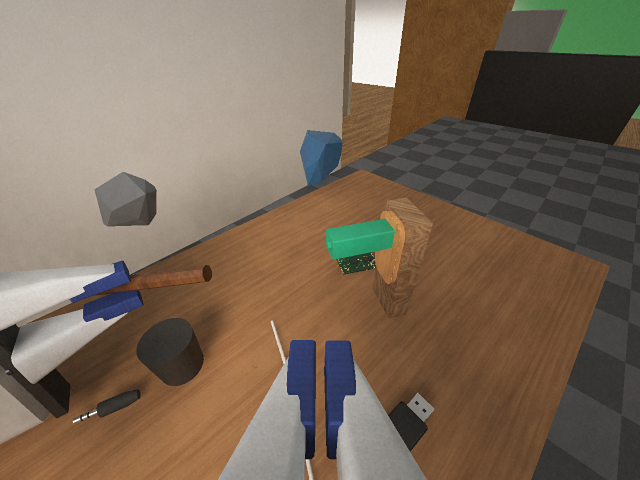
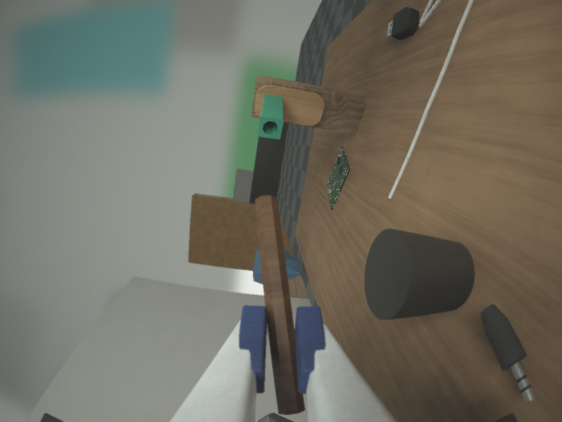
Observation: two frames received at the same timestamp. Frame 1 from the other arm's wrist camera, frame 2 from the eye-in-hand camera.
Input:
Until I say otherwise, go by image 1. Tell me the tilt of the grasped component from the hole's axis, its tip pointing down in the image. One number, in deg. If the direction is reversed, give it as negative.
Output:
3
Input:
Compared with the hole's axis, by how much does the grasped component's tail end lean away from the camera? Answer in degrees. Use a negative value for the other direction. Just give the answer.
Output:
19
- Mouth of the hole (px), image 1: [329, 244]
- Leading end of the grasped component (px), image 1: [207, 273]
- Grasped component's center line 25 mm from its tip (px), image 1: [168, 278]
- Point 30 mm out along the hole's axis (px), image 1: [283, 253]
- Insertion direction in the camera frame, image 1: [0.97, -0.18, 0.19]
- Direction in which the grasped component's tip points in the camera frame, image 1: [0.98, -0.13, -0.15]
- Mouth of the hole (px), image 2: [270, 128]
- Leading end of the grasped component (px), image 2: [266, 201]
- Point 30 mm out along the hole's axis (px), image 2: [268, 152]
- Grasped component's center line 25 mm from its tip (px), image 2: [272, 257]
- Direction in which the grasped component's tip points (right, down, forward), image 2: [-0.12, -0.89, 0.44]
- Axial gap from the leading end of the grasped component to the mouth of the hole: 75.7 mm
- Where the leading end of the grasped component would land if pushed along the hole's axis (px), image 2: [271, 121]
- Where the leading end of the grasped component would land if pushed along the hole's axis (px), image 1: [331, 249]
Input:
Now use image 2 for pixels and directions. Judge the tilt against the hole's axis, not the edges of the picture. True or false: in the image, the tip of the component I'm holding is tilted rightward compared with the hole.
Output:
False
